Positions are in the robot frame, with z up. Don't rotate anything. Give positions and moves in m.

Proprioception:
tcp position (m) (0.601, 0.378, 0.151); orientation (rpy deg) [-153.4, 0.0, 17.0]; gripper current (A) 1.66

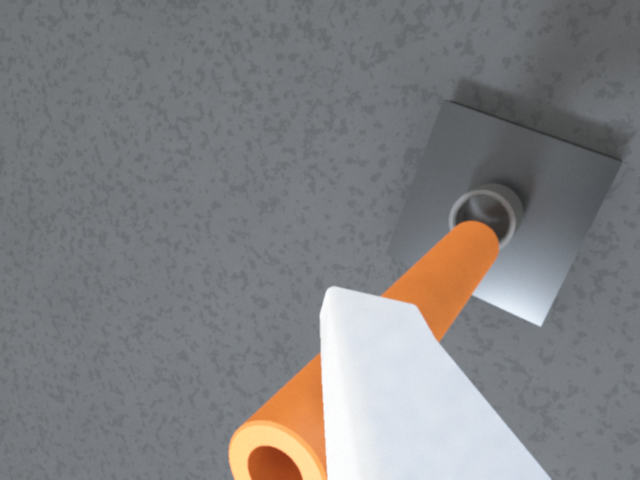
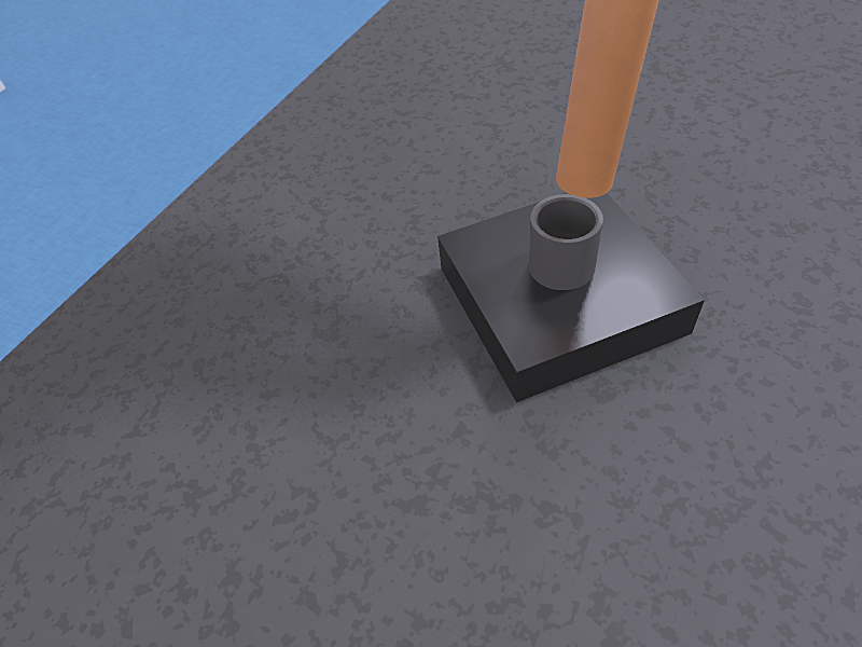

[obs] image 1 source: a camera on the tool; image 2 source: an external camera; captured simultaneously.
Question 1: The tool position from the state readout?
(0.601, 0.378, 0.151)
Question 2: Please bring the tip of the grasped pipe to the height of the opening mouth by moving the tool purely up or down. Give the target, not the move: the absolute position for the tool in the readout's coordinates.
(0.601, 0.378, 0.139)
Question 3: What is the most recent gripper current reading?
1.66 A
